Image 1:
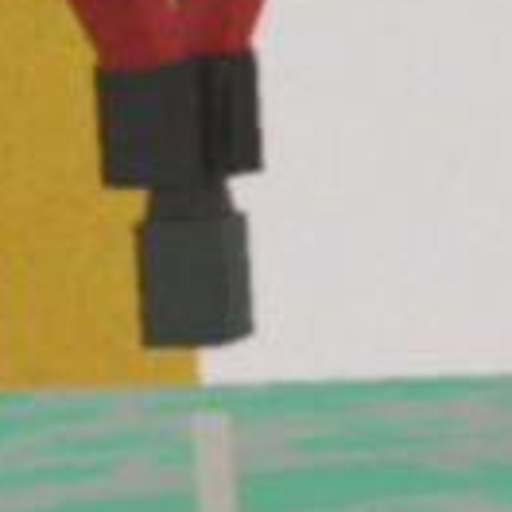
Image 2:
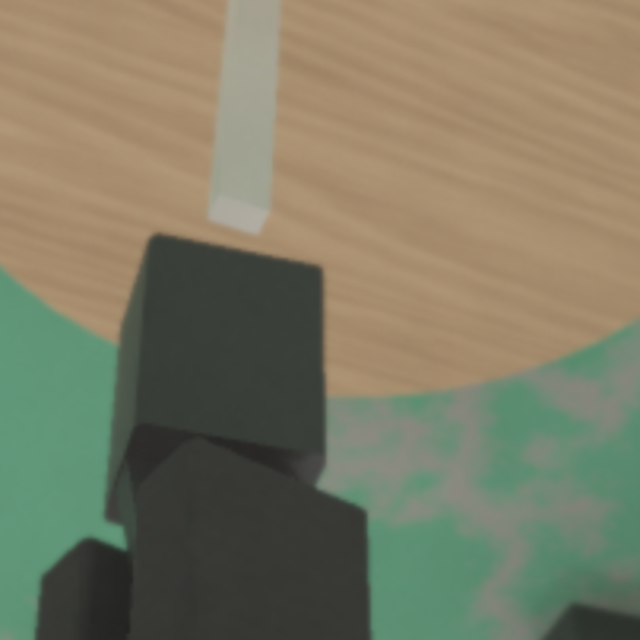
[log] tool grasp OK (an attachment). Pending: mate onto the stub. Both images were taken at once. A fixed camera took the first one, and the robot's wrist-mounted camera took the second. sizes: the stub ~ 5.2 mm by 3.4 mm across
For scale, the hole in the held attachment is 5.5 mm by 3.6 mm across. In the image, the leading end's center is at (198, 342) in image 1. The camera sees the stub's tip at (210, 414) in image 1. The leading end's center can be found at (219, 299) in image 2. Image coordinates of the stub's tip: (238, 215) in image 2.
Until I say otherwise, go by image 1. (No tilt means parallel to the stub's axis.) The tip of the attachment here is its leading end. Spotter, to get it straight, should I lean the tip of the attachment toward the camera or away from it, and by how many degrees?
Toward the camera, 3°
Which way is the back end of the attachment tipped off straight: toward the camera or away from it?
The back end is tipped toward the camera.
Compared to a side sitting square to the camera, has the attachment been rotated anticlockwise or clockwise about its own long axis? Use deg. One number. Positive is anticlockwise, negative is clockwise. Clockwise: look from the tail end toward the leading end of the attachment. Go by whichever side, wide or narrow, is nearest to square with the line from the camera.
-23
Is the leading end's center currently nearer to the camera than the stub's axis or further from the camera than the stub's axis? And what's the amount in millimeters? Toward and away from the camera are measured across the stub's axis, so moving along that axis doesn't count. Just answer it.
0.7 mm further
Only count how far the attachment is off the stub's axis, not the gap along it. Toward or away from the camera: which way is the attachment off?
Away from the camera
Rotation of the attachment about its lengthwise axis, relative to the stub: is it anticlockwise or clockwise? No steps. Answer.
anticlockwise
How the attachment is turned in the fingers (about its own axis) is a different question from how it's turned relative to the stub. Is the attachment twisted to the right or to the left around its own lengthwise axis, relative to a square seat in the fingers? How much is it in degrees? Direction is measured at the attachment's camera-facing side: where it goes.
19 deg right
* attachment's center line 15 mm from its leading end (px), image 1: (192, 254)
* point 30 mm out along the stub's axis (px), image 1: (196, 238)
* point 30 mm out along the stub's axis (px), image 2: (222, 449)
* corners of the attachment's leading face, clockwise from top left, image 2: (150, 228), (326, 264), (283, 364), (117, 333)
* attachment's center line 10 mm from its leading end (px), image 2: (216, 383)
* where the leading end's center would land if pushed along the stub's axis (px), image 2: (226, 210)
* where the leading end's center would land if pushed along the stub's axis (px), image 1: (203, 414)
